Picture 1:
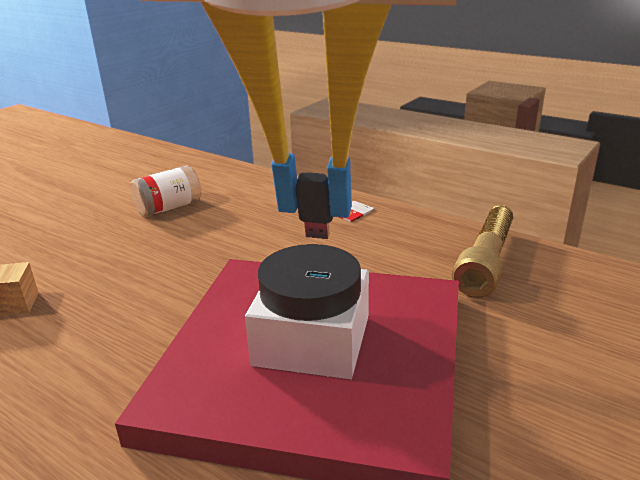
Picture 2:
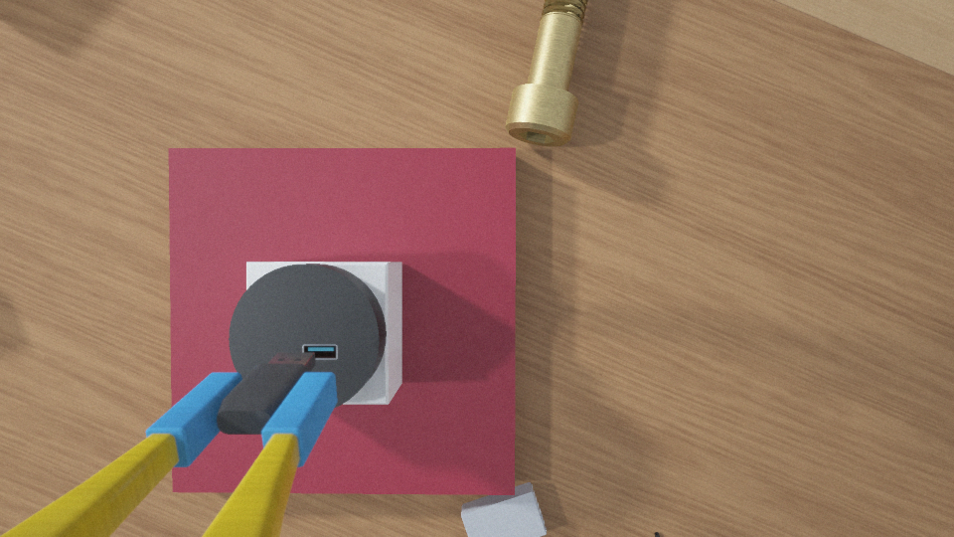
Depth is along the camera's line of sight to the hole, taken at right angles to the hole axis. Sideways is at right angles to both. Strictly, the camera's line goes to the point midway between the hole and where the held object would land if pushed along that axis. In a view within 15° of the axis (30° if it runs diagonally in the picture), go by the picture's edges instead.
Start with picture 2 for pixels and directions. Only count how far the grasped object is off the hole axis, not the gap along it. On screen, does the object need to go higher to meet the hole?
No

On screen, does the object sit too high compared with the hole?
Yes

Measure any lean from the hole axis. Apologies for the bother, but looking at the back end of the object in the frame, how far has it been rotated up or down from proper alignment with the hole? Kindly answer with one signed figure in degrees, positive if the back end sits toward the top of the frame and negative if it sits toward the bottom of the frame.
-12°

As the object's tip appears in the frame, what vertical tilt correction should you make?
Tip tilted down
